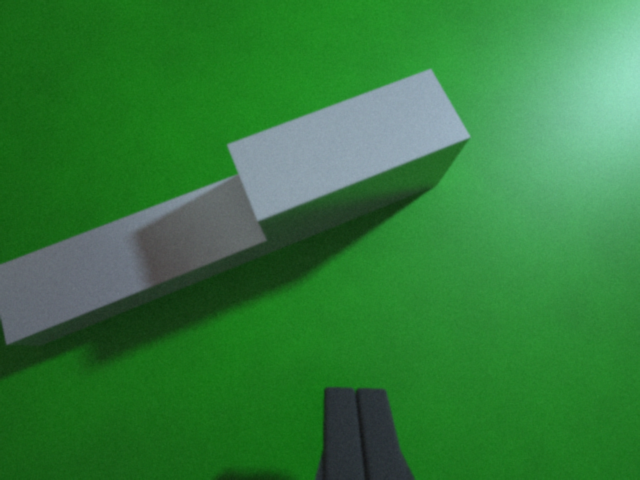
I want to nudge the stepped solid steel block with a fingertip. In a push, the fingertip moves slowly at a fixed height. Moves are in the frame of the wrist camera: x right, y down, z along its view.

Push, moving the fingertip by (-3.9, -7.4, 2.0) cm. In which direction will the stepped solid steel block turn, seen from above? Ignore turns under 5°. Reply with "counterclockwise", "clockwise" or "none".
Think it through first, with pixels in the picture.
The push goes from (354, 400) to (232, 157).
In the picture, it goes mostly up.
The center of mass is at (271, 200). Projected to the push's height, it's at (269, 194).
The push's line passes left of the center of mass.
Pushing up, left of the center of mass, turns it clockwise.
Answer: clockwise
